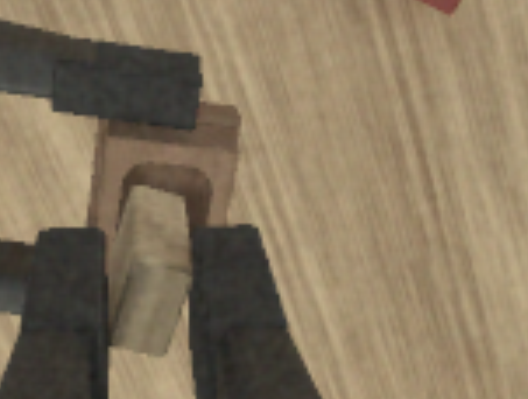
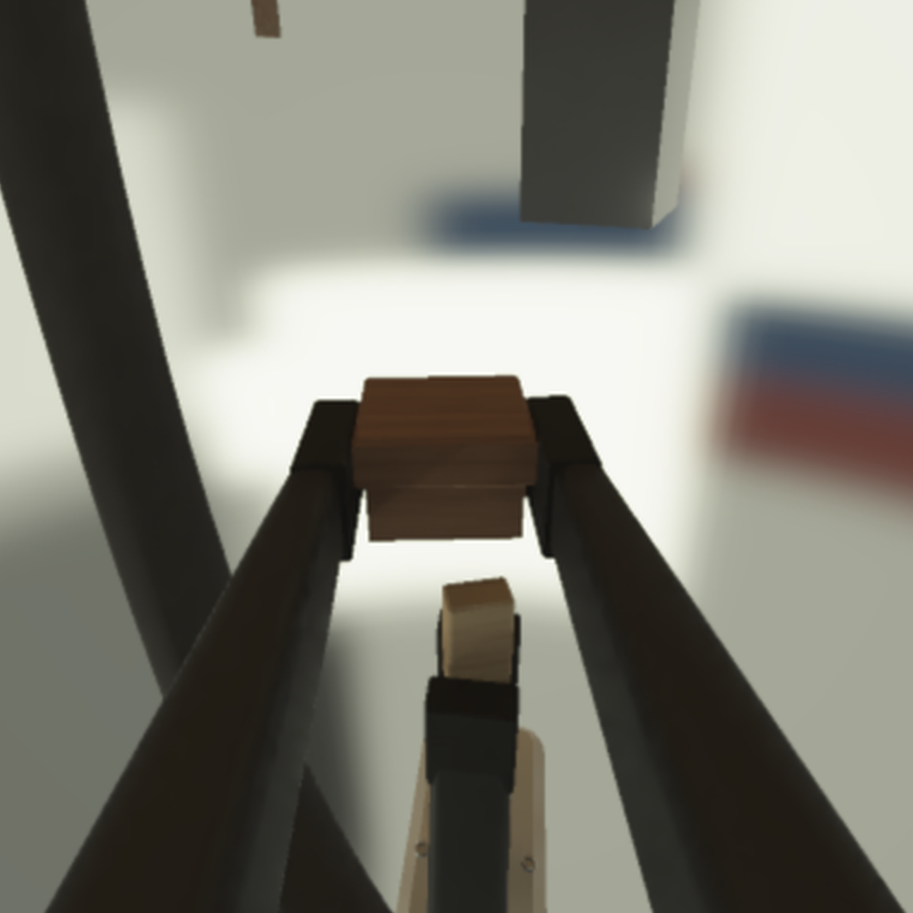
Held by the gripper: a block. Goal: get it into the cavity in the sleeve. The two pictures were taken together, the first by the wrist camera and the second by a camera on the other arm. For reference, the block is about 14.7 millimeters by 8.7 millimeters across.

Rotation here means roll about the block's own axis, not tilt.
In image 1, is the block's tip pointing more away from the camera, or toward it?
away

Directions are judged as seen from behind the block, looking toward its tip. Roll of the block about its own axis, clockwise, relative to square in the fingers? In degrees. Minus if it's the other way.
+17

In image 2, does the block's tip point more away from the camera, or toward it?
toward
